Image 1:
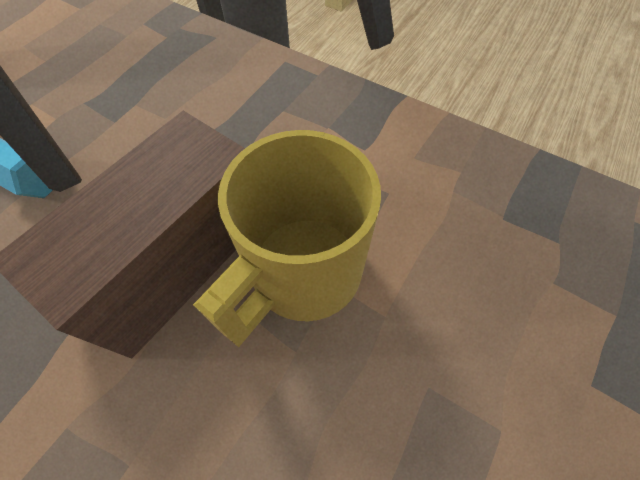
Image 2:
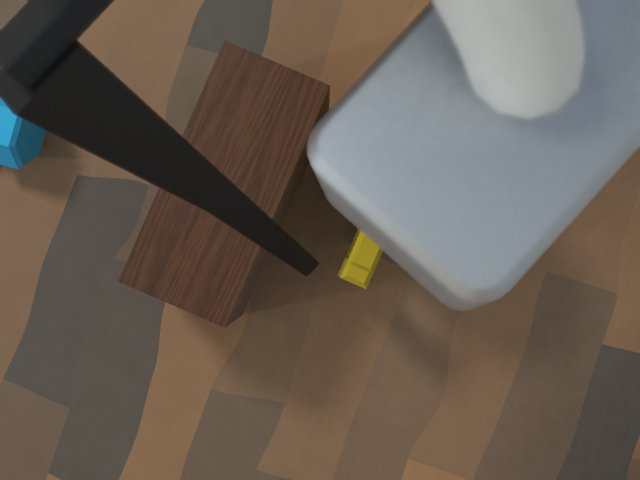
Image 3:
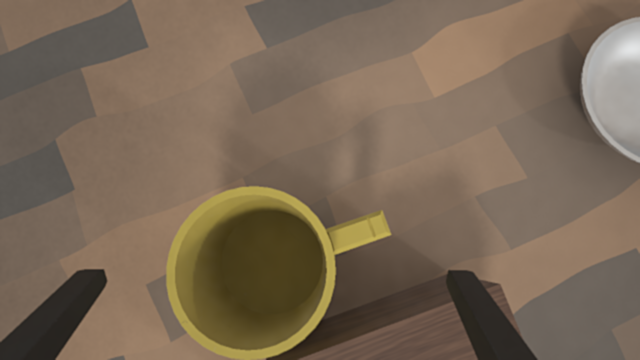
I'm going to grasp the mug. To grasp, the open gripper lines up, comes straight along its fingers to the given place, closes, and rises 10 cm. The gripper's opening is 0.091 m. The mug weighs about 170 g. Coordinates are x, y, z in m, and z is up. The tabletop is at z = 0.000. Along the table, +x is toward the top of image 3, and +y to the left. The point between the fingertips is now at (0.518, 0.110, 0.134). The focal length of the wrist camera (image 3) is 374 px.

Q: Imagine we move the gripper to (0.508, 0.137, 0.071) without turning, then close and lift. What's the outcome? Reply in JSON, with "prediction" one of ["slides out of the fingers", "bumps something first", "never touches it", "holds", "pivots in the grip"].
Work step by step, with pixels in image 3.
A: Open fingertips: (123, 287) and (336, 287)
Their height above the table: 0.071 m
Way in: clear.
The fingers overlap it by 0.013 m from their tips.
Width at the pads: 0.065 m
Once gripped, the pads press on it about 5° from head-on.
Weight: about 170 g
Center of mass: (277, 259)
The pads can hold that.
Answer: {"prediction": "holds"}

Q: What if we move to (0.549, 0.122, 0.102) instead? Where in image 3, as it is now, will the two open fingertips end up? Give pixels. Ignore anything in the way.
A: (129, 180) and (380, 182)

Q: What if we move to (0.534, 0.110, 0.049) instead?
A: (203, 228) and (385, 229)

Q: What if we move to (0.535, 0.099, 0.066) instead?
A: (217, 225) and (417, 225)

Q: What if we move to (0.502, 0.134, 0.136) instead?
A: (1, 341) and (360, 341)
